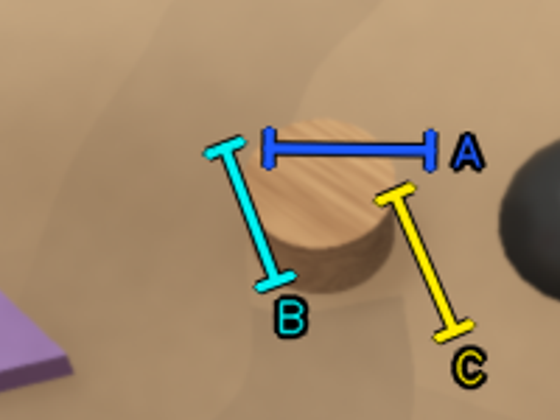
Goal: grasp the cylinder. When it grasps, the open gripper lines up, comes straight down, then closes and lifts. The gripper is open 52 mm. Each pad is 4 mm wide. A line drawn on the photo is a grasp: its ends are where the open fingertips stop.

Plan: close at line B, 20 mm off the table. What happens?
A finger catches its edge, and pushes it aside.
